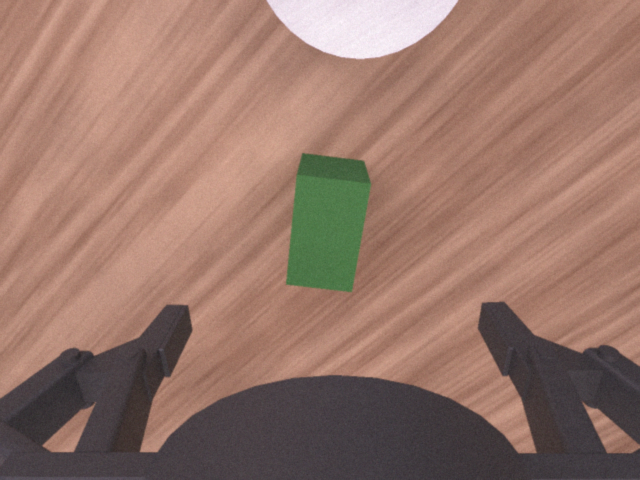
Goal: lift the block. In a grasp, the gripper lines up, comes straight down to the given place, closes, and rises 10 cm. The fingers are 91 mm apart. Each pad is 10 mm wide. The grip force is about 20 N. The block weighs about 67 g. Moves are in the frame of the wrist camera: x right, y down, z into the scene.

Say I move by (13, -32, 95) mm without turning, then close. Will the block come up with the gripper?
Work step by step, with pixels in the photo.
Open fingertips: (268, 227) and (436, 224)
Their height above the table: 7 mm
Way in: clear.
The fingers overlap it by 34 mm from their tips.
Width at the pads: 33 mm
Once gripped, the pads press on it head-on.
Weight: about 67 g
Center of mass: (326, 220), 9 mm horizontally from the middle of where it's gripped
The pads can hold that.
Answer: Yes

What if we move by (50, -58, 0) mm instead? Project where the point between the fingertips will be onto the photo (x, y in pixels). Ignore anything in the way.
(490, 132)

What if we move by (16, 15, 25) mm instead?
(374, 345)

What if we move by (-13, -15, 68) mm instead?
(302, 260)

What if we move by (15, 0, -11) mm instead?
(385, 323)

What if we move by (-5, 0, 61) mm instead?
(318, 292)

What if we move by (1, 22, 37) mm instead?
(333, 352)

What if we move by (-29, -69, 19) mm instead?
(252, 115)

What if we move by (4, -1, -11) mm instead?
(350, 319)
